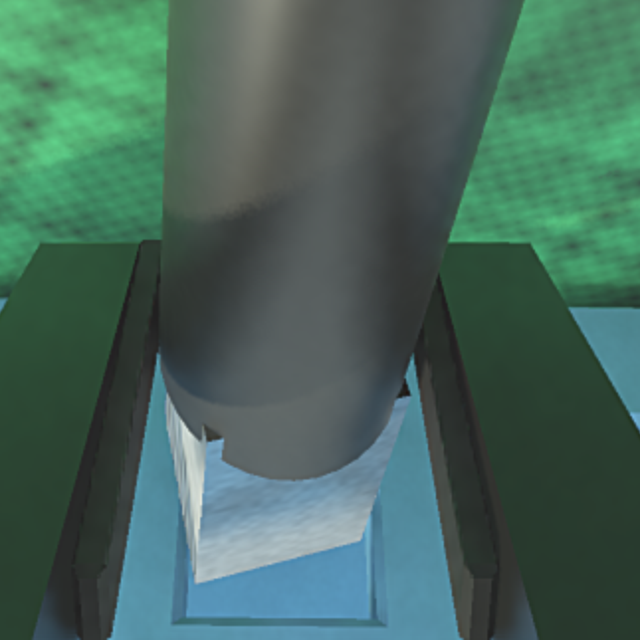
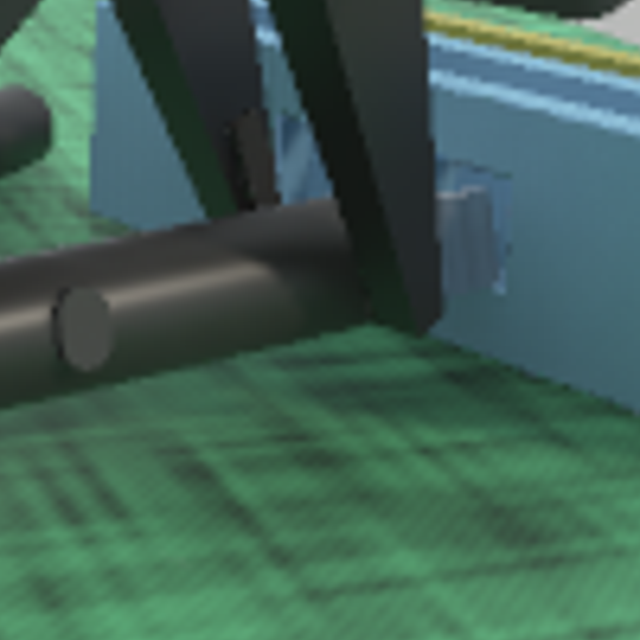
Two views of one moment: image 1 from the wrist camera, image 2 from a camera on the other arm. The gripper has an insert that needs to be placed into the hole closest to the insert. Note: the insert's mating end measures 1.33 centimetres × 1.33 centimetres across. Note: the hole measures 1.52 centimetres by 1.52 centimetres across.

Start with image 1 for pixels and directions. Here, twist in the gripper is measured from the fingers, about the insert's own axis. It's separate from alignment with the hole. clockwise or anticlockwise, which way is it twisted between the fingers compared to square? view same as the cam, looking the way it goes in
anticlockwise

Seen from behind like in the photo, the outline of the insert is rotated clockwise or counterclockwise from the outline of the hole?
counterclockwise

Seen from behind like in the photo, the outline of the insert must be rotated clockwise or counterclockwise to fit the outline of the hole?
clockwise

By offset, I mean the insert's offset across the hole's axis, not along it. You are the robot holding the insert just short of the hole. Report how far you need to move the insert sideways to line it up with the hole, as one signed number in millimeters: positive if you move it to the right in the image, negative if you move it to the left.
+2 mm

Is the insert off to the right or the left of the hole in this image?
The left

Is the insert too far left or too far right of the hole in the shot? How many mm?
Left, 2 mm

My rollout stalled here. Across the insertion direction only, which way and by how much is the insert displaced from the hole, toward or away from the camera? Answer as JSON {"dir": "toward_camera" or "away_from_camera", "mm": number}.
{"dir": "away_from_camera", "mm": 2}

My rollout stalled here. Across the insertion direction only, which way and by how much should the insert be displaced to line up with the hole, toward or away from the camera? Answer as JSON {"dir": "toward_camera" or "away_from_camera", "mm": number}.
{"dir": "toward_camera", "mm": 2}

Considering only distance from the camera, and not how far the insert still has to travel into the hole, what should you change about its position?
Move it closer to the camera

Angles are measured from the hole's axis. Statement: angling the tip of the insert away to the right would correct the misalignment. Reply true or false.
true

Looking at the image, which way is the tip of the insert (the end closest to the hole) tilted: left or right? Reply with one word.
left

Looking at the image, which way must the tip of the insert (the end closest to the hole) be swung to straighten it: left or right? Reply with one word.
right
